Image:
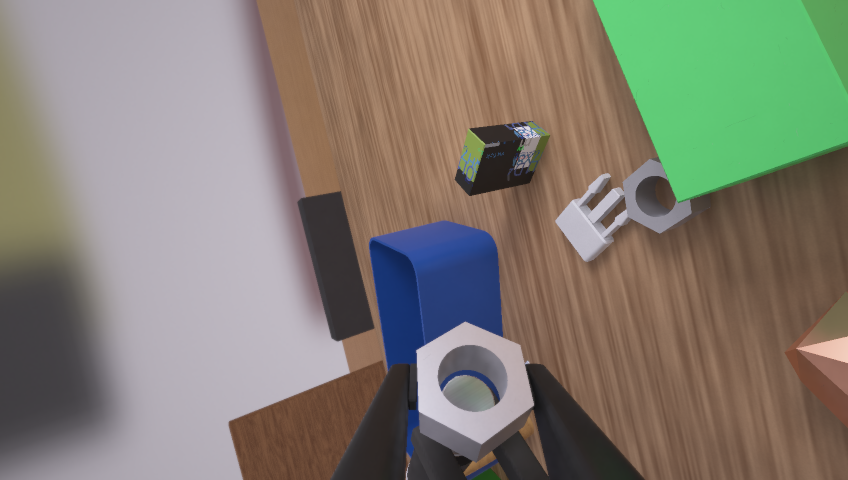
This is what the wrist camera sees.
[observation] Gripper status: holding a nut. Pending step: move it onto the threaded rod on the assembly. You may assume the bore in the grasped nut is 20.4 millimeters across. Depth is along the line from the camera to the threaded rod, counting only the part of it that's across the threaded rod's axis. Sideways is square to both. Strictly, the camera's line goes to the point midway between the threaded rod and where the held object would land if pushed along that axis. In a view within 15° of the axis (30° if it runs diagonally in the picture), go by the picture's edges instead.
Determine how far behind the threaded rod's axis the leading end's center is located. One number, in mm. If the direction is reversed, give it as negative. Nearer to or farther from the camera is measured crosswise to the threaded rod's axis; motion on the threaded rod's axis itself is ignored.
-4
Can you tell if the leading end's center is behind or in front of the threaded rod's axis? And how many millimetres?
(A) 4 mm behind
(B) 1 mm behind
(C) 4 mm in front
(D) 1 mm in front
C
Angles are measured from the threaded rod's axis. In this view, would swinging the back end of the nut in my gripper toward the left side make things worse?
Yes
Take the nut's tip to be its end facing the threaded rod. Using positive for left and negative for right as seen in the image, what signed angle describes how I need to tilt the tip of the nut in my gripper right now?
7°
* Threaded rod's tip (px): (468, 401)
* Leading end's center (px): (468, 399)
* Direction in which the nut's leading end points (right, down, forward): [0.00, 0.69, 0.72]
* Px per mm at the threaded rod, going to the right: 3.0
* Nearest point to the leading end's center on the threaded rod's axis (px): (474, 389)
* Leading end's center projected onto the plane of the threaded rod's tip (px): (462, 411)
